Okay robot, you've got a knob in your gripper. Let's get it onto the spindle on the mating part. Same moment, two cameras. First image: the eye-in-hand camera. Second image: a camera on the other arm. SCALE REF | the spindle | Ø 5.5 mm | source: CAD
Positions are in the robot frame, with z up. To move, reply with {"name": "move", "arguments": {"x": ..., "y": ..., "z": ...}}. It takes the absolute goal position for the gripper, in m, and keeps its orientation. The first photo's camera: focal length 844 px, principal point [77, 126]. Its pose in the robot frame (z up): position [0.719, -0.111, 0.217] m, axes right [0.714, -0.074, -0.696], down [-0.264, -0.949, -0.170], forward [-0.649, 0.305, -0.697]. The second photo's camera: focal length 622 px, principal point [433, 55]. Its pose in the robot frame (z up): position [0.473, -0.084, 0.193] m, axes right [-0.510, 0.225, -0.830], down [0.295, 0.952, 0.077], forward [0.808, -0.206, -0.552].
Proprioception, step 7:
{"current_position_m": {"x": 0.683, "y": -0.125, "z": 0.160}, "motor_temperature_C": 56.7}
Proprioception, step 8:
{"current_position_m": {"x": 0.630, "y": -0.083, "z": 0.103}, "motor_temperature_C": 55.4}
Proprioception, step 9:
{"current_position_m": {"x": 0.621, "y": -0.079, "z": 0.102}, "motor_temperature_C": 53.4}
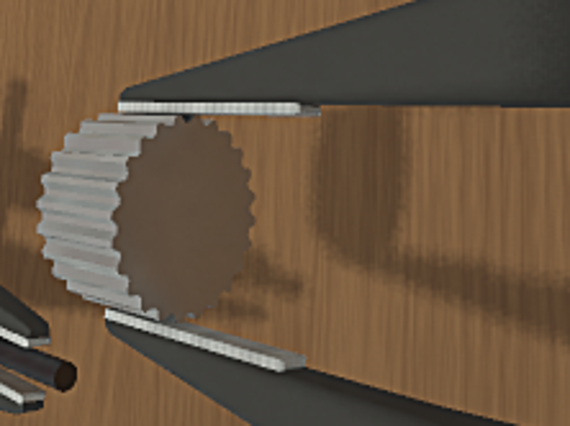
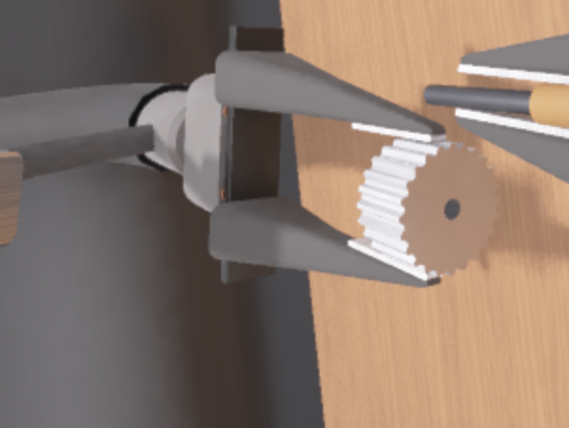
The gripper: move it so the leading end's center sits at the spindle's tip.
{"name": "move", "arguments": {"x": 0.611, "y": -0.109, "z": 0.107}}
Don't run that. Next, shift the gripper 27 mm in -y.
{"name": "move", "arguments": {"x": 0.621, "y": -0.106, "z": 0.102}}
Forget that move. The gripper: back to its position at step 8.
{"name": "move", "arguments": {"x": 0.630, "y": -0.083, "z": 0.103}}
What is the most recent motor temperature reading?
53.4 C
